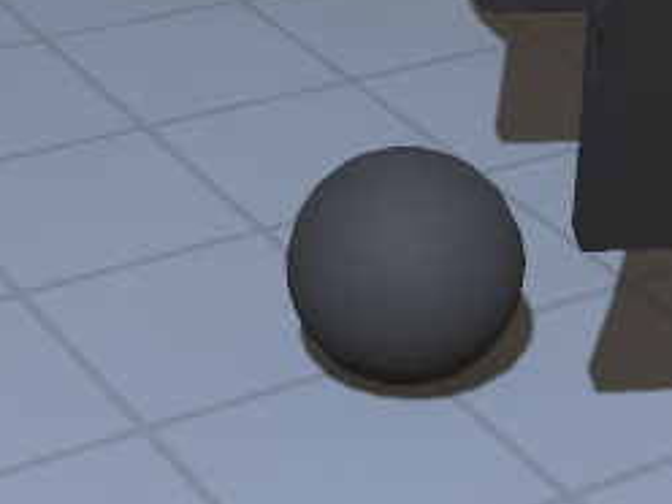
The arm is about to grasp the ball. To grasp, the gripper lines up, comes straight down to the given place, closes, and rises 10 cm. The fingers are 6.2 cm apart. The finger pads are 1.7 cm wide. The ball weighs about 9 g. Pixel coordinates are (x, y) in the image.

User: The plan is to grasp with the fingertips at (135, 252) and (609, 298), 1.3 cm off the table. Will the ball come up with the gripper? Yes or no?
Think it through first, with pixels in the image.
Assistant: Way in: clear.
The fingers overlap it by 1.8 cm from their tips.
Width at the pads: 3.0 cm
Once gripped, the pads press on it head-on.
Weight: about 9 g
Center of mass: (405, 265), 0.1 cm horizontally from the middle of where it's gripped
The pads can hold that.
Answer: Yes
